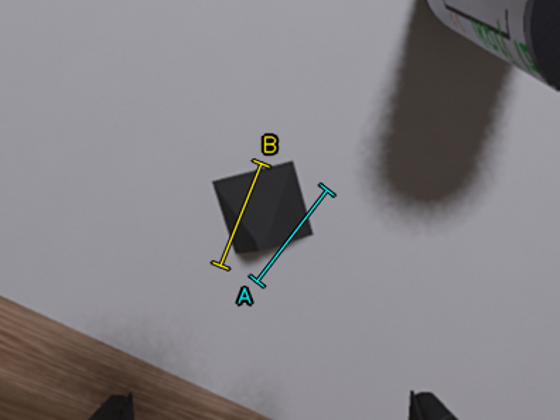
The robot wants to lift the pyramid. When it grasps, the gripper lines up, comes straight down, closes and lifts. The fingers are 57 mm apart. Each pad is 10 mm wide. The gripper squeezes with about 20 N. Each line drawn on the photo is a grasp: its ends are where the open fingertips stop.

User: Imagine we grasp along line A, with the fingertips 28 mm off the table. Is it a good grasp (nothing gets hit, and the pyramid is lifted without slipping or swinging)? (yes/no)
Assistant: no
